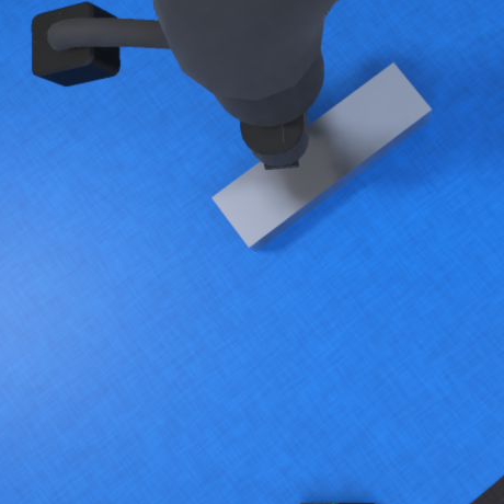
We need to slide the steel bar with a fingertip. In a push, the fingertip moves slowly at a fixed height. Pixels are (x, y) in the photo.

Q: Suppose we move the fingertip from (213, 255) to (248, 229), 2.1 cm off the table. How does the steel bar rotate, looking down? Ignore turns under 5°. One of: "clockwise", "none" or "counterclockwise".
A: none
